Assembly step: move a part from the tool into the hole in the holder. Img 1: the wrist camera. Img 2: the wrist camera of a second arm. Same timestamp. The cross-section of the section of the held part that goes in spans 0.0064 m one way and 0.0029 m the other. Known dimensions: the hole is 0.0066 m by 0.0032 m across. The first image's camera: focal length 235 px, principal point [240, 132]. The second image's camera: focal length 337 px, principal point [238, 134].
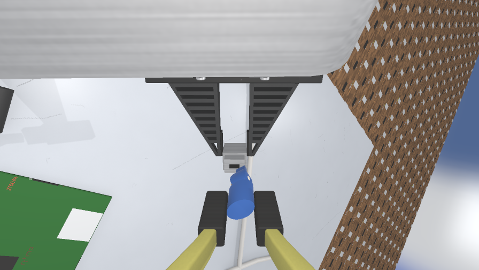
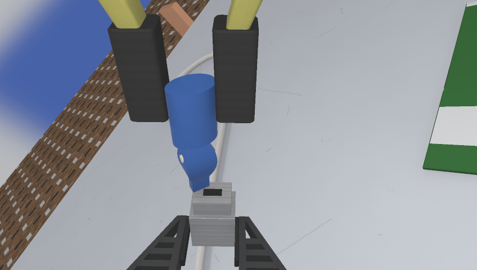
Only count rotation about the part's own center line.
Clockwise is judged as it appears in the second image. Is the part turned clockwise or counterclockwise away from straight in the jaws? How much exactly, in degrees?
Counterclockwise, 30°
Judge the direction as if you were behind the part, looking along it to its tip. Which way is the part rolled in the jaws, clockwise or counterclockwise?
Counterclockwise
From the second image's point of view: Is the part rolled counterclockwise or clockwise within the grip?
Counterclockwise
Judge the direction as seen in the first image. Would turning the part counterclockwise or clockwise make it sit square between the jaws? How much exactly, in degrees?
Clockwise, 30°
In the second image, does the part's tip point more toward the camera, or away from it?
Away
